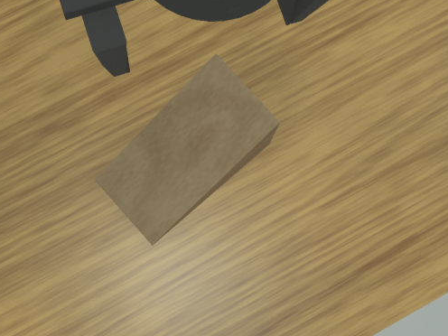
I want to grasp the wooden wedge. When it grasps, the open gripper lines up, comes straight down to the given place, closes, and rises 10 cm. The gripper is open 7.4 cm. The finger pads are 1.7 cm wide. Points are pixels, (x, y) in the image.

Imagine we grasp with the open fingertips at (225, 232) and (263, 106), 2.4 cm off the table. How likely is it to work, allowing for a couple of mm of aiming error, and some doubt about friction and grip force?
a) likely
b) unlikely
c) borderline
b
